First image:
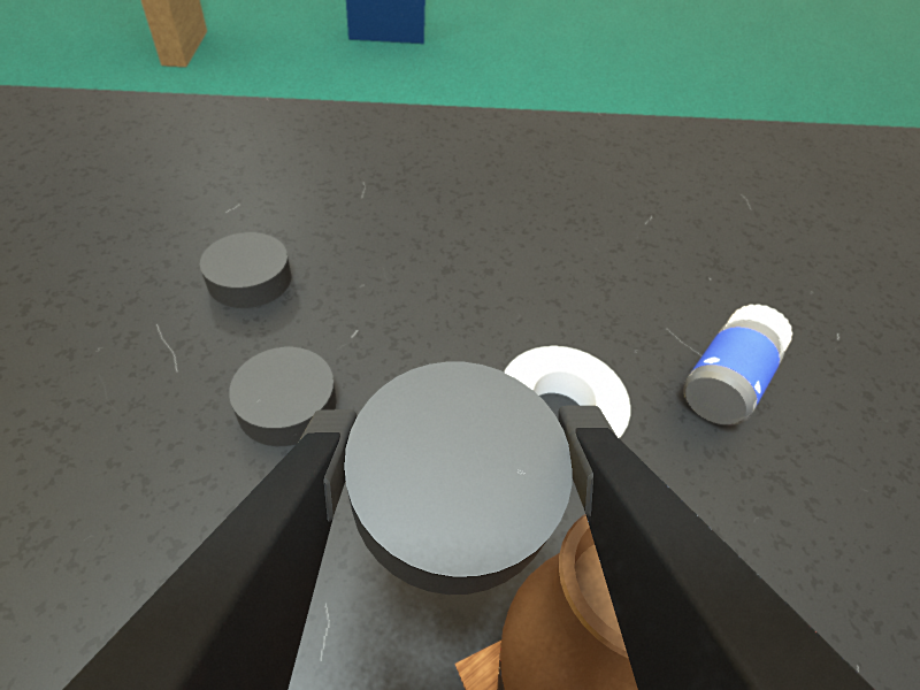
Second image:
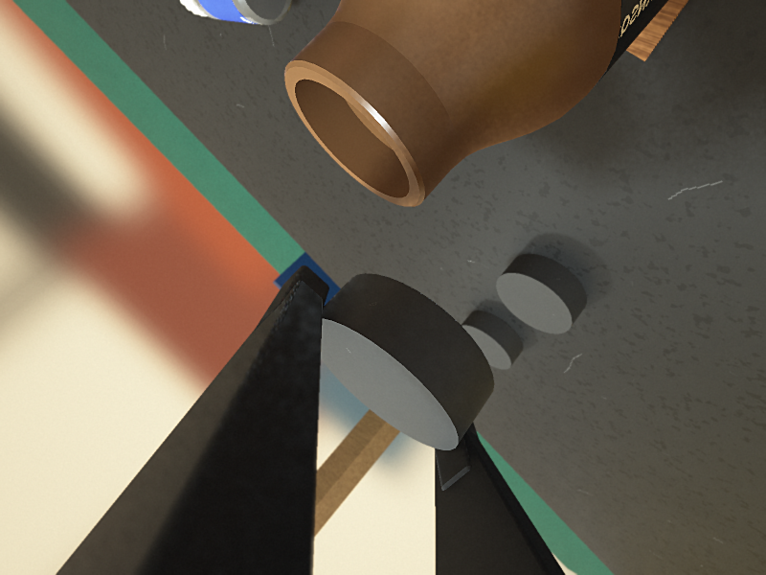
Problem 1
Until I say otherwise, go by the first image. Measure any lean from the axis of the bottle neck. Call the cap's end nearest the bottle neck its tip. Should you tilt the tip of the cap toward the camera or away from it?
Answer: toward

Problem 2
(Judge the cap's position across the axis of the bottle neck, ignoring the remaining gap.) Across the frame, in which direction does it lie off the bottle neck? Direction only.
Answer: left

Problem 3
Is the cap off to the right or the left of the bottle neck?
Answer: It's off to the left.

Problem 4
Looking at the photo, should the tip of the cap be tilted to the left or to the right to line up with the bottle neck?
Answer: To the right.

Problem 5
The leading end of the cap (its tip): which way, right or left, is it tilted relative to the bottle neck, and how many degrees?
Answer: Left, 9°
